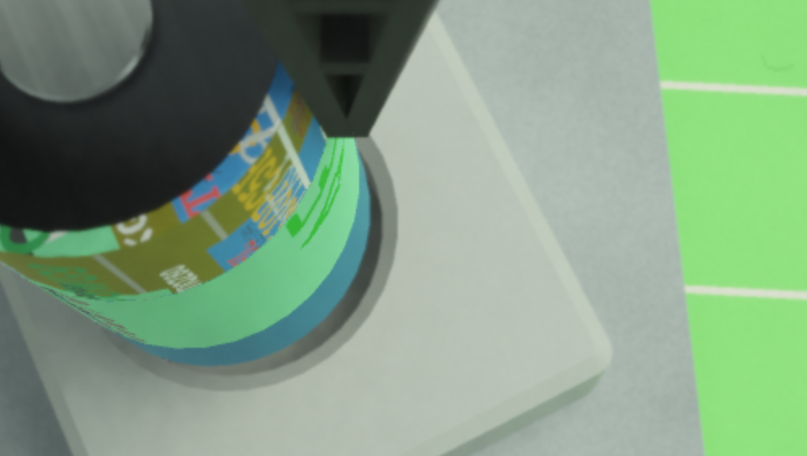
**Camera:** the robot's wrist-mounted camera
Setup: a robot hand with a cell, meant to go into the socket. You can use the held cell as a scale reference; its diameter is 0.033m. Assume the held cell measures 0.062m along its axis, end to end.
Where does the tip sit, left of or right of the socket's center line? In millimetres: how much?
0.7 mm right

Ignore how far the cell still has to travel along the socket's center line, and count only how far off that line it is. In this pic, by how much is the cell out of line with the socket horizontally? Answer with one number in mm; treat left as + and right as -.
-0.7 mm

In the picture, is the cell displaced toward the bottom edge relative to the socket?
Yes

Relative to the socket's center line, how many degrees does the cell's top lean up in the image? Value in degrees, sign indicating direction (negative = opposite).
0

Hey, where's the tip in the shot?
(219, 215)

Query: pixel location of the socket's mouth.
(234, 226)

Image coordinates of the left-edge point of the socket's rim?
(88, 226)

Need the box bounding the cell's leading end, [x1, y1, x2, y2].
[68, 72, 369, 366]

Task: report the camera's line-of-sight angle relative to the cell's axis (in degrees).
16

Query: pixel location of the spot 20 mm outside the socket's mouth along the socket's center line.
(204, 186)

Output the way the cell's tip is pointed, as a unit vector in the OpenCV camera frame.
[0.00, 0.29, 0.96]

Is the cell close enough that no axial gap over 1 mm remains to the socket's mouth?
no

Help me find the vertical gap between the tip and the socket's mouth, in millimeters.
14.1

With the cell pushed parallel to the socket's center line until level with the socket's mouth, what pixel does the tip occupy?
(239, 241)

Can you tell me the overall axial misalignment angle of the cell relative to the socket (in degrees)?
0
